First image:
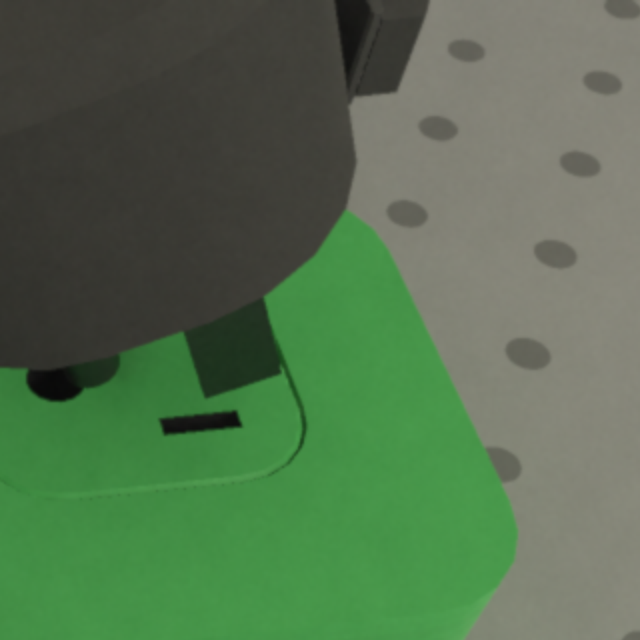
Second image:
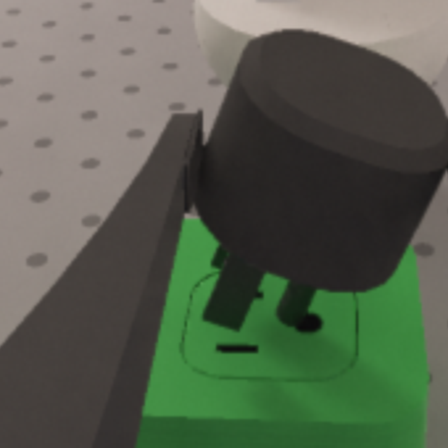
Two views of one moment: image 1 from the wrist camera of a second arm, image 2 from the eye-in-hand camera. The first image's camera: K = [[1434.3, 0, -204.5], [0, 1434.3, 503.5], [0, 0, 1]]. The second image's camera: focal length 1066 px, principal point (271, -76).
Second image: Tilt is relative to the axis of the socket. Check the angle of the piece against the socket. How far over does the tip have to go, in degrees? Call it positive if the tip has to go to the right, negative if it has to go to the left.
+20°
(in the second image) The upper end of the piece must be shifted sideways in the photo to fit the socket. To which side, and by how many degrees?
Left, 20°
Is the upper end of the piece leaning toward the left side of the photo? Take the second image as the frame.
No
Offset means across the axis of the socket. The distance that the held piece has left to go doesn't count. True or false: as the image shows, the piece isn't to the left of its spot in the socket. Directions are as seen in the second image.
False
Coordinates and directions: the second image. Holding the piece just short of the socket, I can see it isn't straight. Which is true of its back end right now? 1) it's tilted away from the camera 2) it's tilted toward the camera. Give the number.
2
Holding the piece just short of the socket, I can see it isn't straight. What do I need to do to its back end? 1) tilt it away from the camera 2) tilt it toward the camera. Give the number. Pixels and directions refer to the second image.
1
